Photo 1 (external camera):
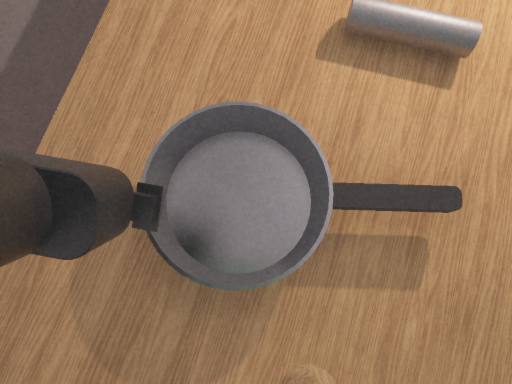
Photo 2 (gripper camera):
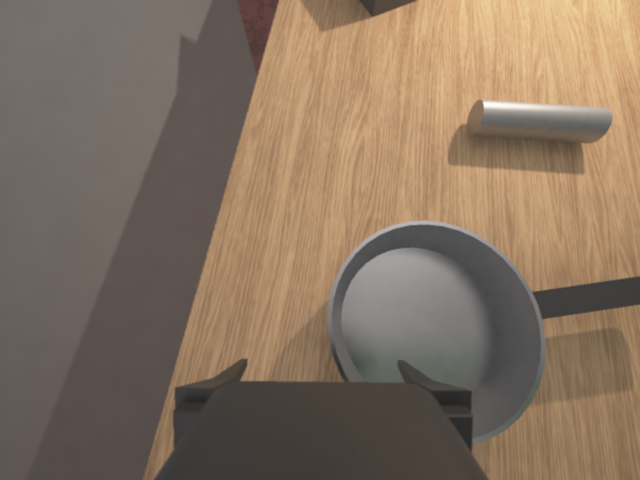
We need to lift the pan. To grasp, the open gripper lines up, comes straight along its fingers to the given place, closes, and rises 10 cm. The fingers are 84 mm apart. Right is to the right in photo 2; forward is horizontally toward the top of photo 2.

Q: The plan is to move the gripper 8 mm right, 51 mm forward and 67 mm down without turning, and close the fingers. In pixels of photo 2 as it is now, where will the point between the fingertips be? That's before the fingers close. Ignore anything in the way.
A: [331, 287]

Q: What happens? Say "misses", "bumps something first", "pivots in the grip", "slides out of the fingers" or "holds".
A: pivots in the grip
